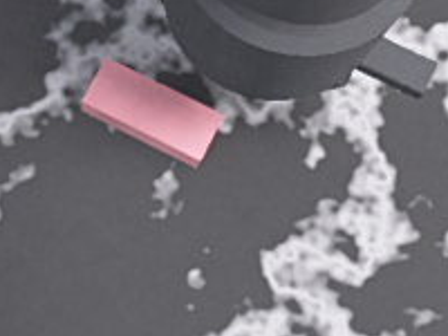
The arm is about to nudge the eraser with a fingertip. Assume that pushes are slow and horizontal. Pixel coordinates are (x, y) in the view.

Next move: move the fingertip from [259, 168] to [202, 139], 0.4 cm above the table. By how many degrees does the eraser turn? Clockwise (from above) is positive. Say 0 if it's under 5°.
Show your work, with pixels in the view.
In the view, it goes mostly left.
The center of mass is at [151, 112].
The push's line passes through the center of mass.
Pushing left, through the center of mass, slides it with almost no turn.
Answer: 0
